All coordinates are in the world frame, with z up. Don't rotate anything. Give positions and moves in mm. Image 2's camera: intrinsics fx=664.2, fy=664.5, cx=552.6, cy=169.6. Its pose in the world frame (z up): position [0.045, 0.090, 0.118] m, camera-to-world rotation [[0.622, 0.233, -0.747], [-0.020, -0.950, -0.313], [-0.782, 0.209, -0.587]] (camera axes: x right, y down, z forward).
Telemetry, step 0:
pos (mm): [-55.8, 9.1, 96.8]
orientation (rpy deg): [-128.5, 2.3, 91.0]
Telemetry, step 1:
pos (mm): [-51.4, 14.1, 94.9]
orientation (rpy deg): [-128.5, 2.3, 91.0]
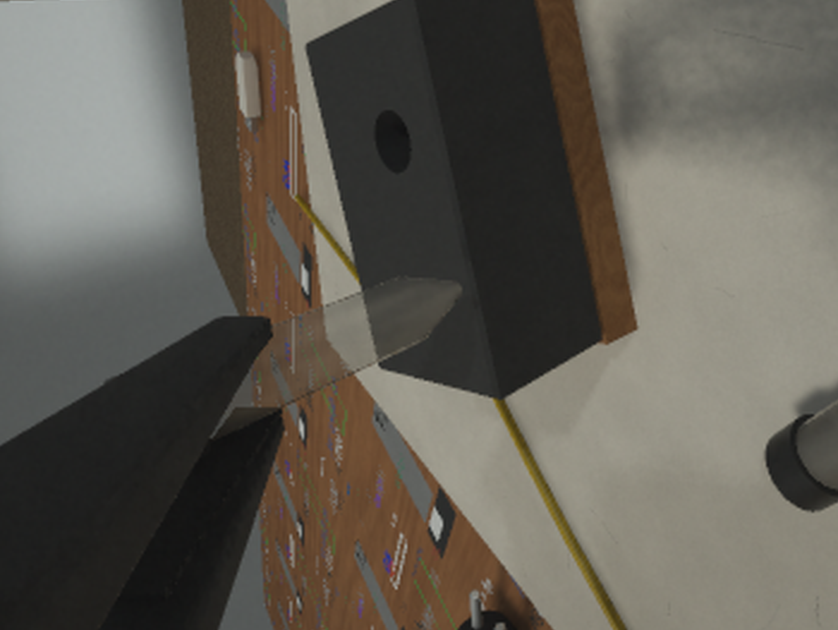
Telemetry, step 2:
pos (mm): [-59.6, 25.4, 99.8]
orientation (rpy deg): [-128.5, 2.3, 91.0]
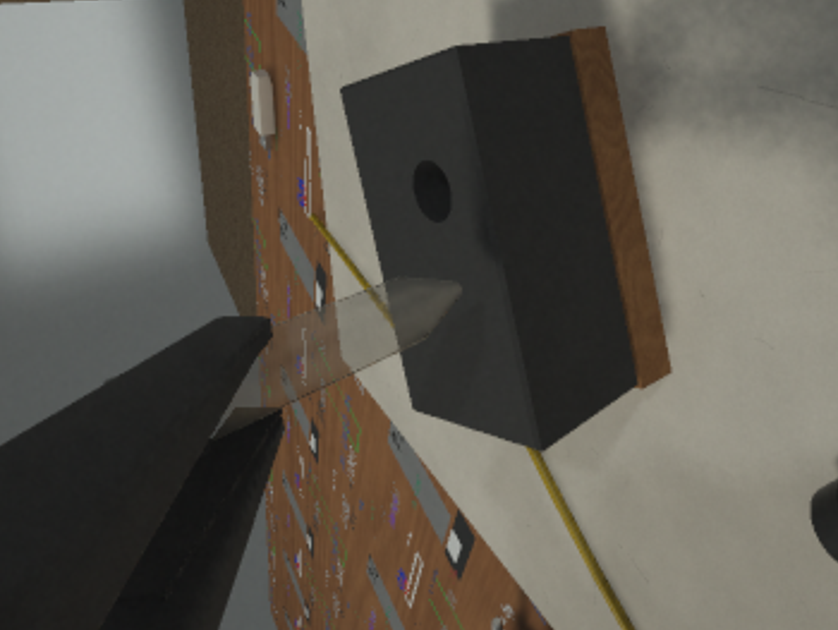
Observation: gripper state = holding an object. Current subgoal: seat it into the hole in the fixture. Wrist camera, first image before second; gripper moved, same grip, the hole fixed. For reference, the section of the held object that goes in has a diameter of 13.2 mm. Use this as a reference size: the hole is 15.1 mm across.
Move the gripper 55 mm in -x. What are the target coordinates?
[-114.6, 25.4, 99.8]
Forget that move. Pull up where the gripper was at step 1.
[-51.4, 14.1, 94.9]
